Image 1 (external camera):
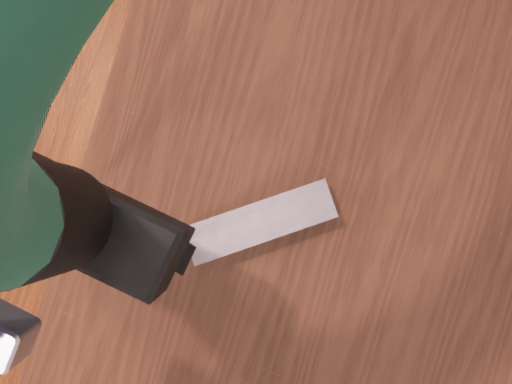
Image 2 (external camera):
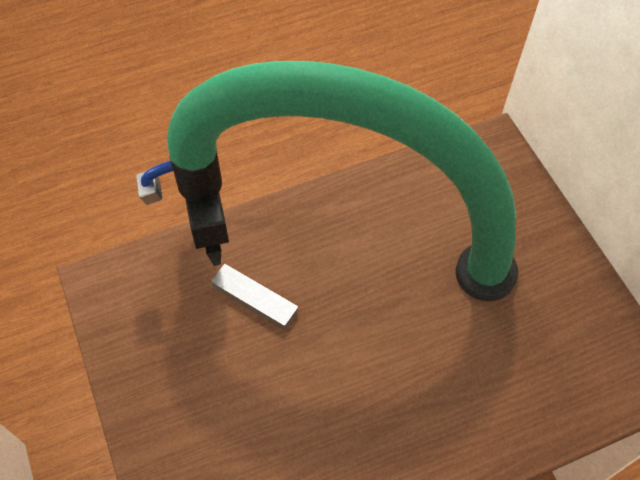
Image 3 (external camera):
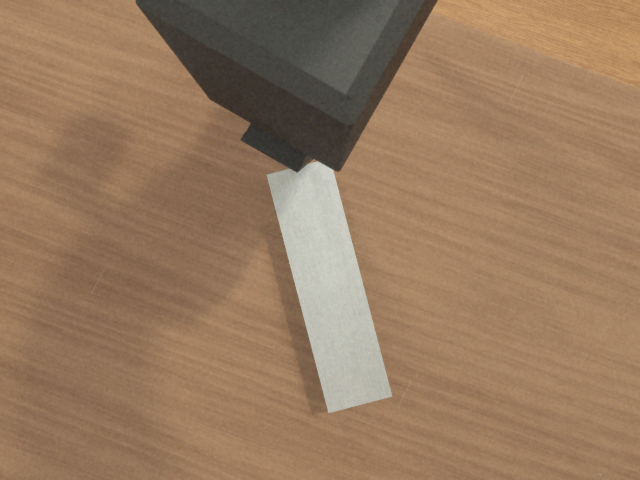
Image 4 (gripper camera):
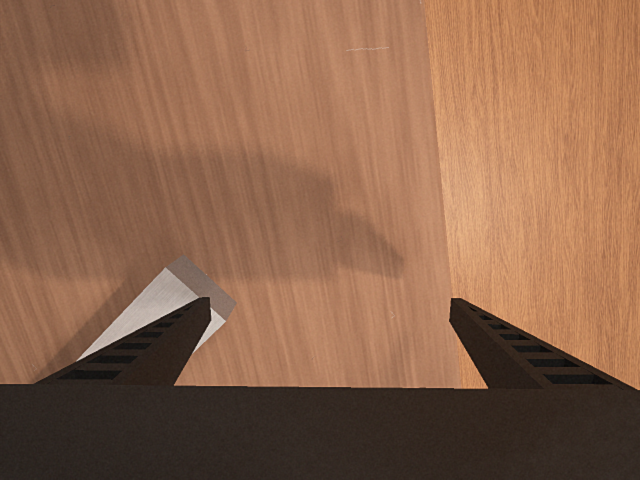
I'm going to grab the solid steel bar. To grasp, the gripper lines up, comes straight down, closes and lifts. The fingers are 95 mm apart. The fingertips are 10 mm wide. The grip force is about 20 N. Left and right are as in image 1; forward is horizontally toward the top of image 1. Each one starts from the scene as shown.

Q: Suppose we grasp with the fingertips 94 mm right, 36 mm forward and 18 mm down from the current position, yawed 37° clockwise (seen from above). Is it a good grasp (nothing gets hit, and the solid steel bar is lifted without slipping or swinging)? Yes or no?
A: No

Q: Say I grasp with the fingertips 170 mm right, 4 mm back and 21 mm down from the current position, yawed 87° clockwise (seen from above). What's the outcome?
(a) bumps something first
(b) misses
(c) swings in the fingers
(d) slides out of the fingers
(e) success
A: d

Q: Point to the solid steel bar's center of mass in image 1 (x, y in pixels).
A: [259, 221]

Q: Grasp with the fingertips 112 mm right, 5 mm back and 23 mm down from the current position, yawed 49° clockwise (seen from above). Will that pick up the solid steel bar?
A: Yes

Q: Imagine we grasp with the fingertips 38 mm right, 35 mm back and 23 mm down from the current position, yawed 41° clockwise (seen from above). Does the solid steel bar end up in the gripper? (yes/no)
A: no

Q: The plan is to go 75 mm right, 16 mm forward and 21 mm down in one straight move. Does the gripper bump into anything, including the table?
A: Yes.

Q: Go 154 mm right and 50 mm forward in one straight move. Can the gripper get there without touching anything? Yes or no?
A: Yes

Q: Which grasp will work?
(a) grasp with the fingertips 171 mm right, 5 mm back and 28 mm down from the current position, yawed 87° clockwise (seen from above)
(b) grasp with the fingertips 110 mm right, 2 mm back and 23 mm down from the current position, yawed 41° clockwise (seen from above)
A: (b)

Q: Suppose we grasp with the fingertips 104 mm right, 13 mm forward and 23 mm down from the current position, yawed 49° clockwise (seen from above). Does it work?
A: Yes

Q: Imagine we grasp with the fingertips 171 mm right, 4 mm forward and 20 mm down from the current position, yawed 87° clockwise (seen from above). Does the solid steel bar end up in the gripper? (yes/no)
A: no
